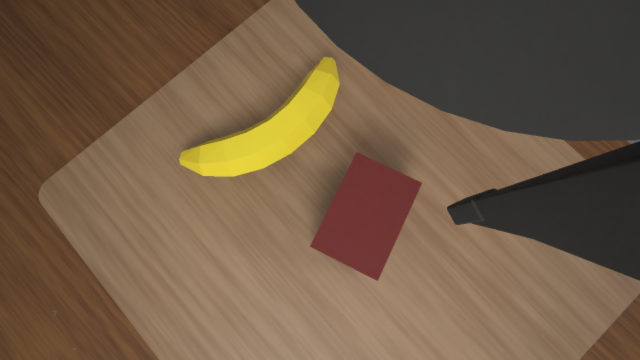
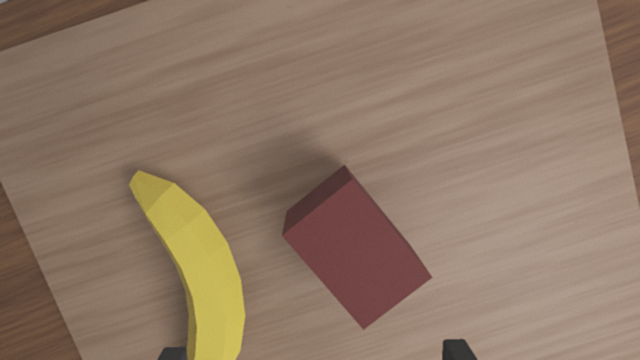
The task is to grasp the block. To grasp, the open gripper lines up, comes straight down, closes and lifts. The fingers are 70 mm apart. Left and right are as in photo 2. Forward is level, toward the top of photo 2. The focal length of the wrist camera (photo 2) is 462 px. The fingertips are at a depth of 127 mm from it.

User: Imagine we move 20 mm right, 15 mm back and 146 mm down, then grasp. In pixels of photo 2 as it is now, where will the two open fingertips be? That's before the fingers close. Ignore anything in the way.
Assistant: (288, 244) and (405, 241)

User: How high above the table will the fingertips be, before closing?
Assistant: 17 mm

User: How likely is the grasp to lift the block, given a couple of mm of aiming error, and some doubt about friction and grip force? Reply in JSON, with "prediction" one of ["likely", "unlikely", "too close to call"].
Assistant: {"prediction": "too close to call"}

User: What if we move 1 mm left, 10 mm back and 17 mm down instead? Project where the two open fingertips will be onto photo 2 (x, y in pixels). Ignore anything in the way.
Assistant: (200, 358) and (422, 351)
